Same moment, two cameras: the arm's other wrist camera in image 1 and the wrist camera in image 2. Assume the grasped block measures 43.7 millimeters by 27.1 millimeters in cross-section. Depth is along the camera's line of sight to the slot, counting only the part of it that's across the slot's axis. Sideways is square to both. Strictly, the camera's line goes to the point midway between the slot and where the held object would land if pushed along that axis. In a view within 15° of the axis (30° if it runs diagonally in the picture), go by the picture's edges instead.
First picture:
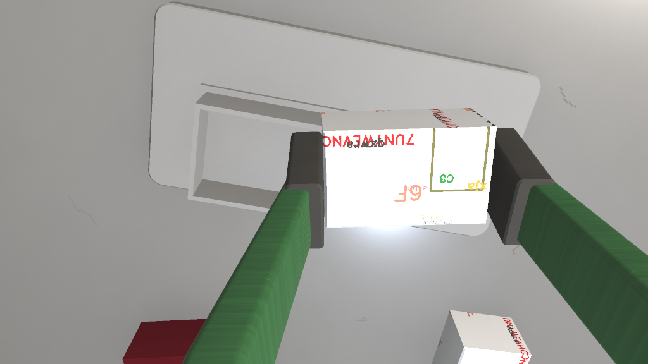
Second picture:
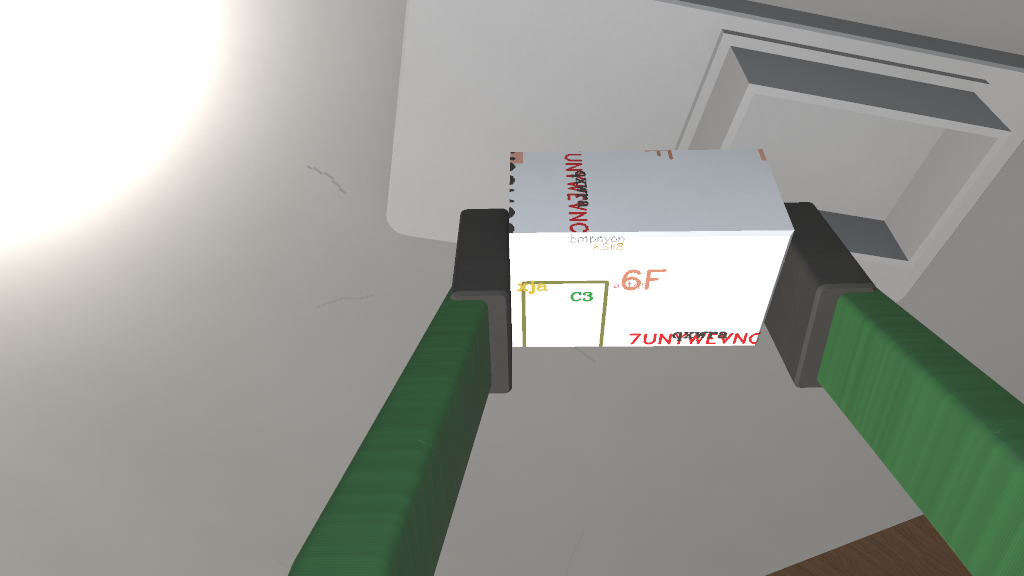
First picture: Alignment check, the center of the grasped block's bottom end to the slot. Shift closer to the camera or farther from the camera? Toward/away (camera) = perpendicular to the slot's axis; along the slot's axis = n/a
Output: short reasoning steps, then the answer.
The first picture: leading end at x=394, y=153, slot at x=269, y=166
The second picture: leading end at x=628, y=209, slot at x=838, y=184
Let g be the gap along the axis, d the offset away from the first picture's camera, and s the offset to the right in the first picture
s ≈ 38.5 mm
In the first picture it looks -13.7 mm out along the axis: 0.39 g + 0.87 d - 0.31 s = -13.7
In the second picture it looks -14.1 mm out along the axis: 0.66 g - 0.62 d - 0.42 s = -14.1
Solving: g = 0.9 mm, d = -2.4 mm
Answer: farther

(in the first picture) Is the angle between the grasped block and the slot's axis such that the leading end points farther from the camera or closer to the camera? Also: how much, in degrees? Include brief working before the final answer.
If it were straight, the grasped block would be seen about 22° from end-on
It's seen about 20° from end-on
Its tail end leans 22 - 20 = 2° closer to the camera, so its leading end points farther from the camera
Answer: farther, 2°

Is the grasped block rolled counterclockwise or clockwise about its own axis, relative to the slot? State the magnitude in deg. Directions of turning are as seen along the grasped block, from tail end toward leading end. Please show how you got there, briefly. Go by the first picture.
Across its leading end, its midline runs from x=324, y=155 to x=463, y=151
Matched to the slot, that would run from x=325, y=141 to x=461, y=165
So it's rolled about 12° counterclockwise
Answer: counterclockwise, 12°
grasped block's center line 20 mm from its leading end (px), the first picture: x=406, y=176
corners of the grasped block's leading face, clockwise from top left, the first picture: x=323, y=113, x=467, y=109, x=460, y=190, x=325, y=194
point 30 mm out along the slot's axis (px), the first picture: x=258, y=211
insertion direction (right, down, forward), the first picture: [-0.01, -0.41, 0.91]
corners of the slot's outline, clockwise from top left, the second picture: x=754, y=93, x=998, y=138, x=908, y=261, x=693, y=227
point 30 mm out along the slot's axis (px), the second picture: x=901, y=296
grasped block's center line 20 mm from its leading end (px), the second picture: x=640, y=284
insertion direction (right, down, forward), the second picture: [0.00, -0.68, 0.74]
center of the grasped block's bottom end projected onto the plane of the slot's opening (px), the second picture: x=627, y=205
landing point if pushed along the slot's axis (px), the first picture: x=393, y=152
